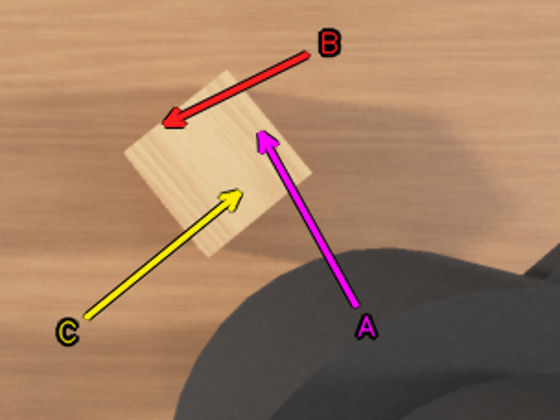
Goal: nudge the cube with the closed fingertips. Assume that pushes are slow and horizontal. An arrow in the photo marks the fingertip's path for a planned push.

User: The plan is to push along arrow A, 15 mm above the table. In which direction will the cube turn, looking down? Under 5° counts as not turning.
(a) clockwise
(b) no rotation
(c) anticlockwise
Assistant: c

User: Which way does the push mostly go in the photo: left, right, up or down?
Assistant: up

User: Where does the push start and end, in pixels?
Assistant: From [355, 305] to [261, 134]
